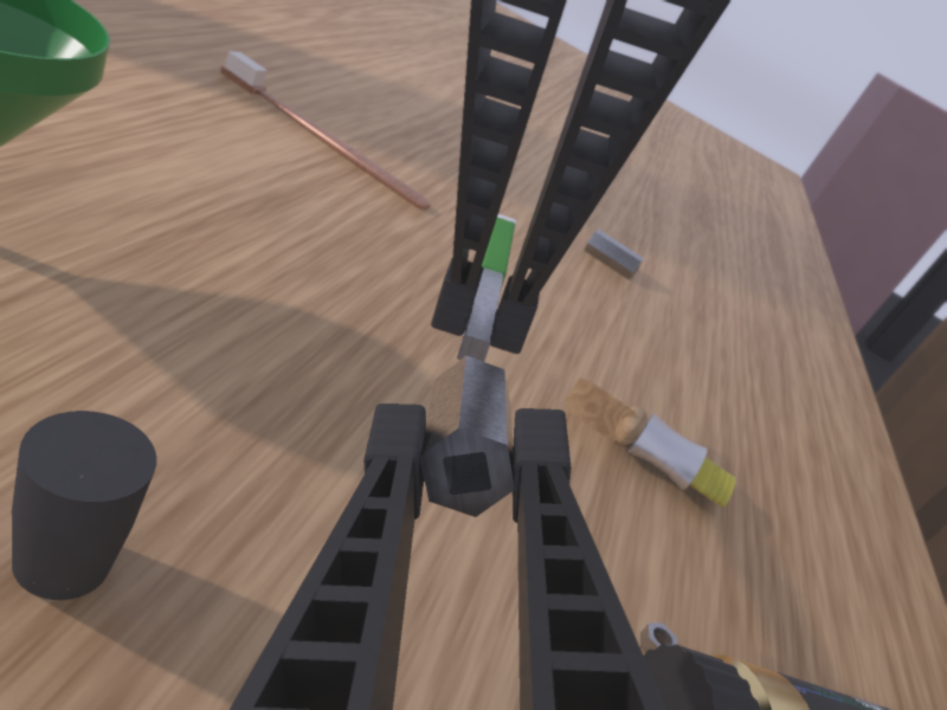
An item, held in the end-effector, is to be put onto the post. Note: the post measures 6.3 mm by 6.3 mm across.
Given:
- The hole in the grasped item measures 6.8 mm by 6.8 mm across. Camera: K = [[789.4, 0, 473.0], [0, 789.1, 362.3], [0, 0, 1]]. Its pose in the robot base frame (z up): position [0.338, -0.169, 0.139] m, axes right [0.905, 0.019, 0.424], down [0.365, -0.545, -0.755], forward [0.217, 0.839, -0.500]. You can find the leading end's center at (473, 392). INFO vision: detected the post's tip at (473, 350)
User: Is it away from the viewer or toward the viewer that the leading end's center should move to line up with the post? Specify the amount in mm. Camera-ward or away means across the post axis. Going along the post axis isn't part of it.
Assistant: away, 3 mm

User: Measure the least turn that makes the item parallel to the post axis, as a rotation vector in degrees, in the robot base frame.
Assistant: [4, -1, -2]

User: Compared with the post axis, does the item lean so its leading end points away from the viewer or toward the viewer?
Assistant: away

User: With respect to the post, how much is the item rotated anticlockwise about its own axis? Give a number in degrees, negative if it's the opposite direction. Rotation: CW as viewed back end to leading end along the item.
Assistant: +27

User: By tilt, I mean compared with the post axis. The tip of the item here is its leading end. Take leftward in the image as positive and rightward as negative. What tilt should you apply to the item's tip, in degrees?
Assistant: -3°

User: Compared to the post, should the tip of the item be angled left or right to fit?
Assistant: Right.

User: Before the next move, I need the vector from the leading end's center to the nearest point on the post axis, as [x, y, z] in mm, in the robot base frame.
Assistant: [-1.2, -0.2, -3.1]

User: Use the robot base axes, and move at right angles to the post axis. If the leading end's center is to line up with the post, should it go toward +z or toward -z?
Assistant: -z

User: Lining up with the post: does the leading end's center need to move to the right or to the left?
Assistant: left

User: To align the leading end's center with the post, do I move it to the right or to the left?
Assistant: left
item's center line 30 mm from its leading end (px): (468, 464)
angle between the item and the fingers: 13°
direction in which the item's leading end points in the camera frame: [0.03, -0.34, 0.94]
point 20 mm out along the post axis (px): (464, 387)
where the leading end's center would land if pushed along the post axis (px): (484, 341)
